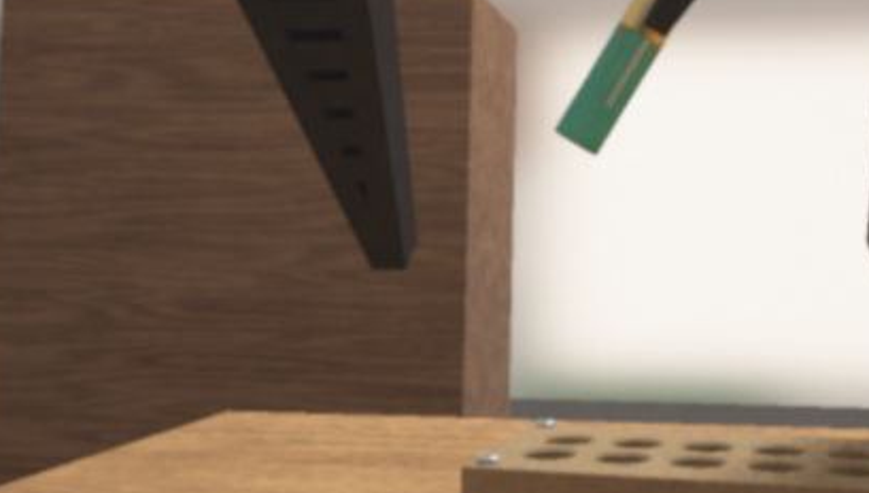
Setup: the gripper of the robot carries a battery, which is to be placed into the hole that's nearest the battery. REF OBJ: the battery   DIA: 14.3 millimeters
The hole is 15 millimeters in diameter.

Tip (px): x=575, y=143
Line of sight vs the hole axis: 78°
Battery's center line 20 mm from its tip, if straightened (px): x=576, y=73
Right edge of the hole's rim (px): x=574, y=453
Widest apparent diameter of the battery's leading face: 50 px
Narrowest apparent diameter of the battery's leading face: 2 px
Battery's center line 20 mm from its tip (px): x=611, y=83
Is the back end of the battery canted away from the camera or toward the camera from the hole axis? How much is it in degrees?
9° toward
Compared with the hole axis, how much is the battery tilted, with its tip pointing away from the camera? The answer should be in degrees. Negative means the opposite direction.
9
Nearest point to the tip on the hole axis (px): x=553, y=144
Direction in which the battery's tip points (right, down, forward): [-0.52, 0.85, 0.05]
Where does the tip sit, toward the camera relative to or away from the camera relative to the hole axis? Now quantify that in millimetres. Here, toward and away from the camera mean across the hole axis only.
Unclear from this view: probably between 9.0 mm toward and 3.0 mm away. I'd look again from closer, or from another side.
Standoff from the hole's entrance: 86.9 mm
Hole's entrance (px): x=548, y=453
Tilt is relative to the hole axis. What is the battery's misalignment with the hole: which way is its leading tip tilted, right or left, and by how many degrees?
Left, 30 degrees
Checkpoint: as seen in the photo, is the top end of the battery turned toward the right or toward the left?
right
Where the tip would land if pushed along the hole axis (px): x=569, y=455
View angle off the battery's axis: 87°
